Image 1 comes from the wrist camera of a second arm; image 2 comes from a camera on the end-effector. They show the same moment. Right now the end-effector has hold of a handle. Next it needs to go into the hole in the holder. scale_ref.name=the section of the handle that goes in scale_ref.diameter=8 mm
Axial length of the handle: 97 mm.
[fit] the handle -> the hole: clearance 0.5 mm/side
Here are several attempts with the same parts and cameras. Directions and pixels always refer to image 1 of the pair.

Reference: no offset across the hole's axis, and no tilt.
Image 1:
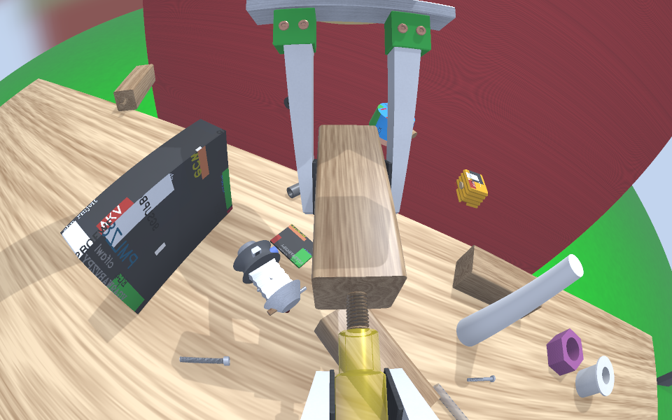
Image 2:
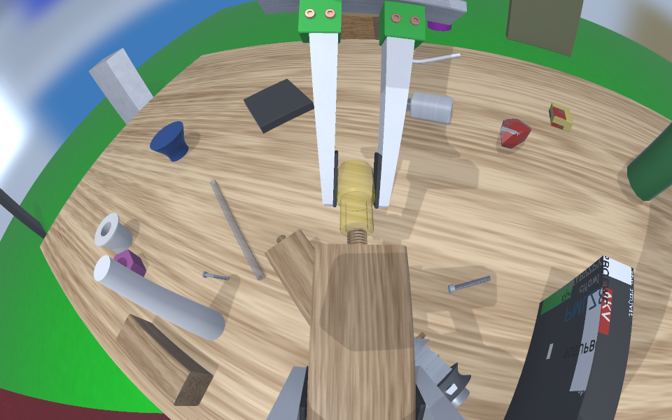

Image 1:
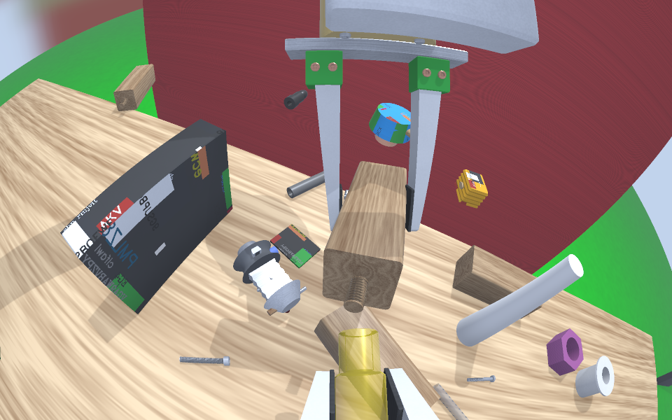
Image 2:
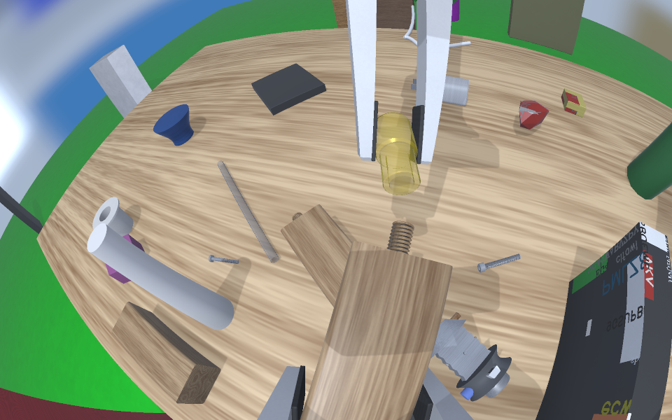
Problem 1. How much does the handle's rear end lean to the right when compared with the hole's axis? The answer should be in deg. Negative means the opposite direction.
12.8
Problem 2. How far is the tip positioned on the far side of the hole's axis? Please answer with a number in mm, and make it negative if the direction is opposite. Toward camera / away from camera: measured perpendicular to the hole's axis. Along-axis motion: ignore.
7.2
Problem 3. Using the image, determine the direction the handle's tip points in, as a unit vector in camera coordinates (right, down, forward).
[-0.24, 0.56, -0.79]

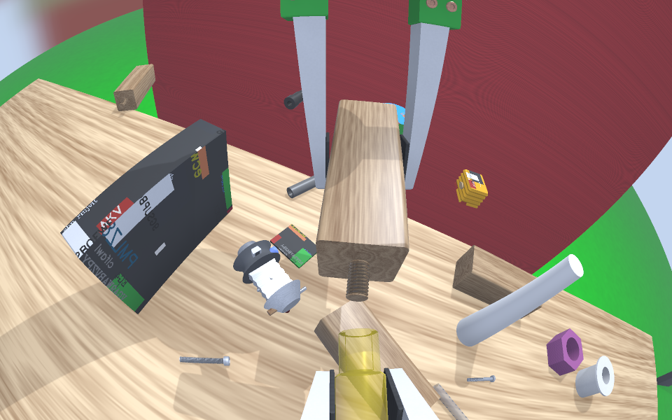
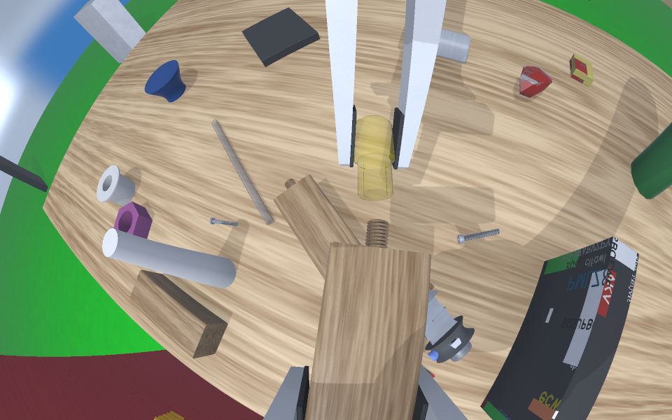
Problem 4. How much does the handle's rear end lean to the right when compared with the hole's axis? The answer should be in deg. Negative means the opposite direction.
6.7
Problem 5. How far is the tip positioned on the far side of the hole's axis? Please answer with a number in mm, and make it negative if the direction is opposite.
-3.1
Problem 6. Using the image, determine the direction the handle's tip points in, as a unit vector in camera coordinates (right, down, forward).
[-0.11, 0.82, -0.56]

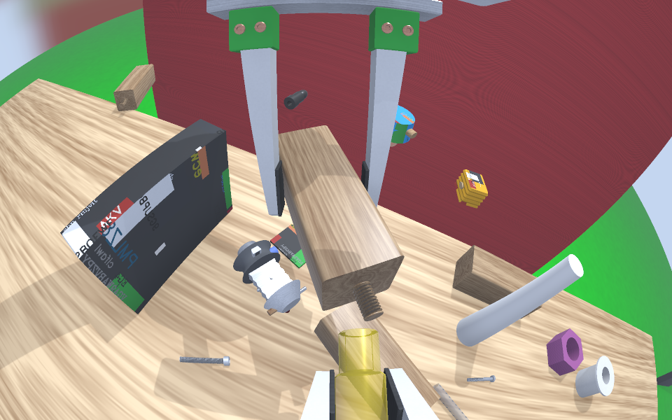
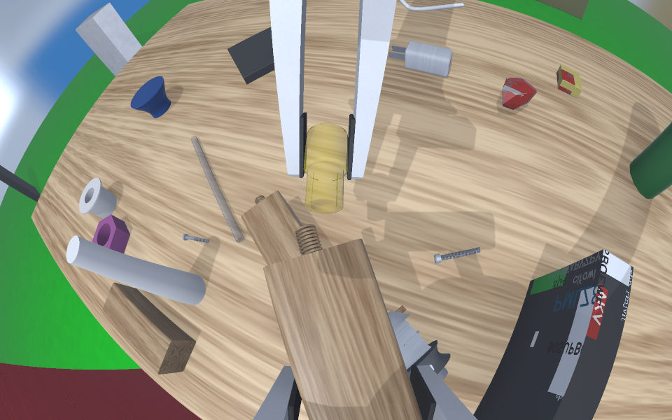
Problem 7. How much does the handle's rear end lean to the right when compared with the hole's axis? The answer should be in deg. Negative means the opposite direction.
-18.7
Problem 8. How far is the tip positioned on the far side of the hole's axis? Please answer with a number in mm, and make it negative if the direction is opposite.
4.9
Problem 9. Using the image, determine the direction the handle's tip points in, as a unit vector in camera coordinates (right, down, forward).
[0.33, 0.75, -0.58]
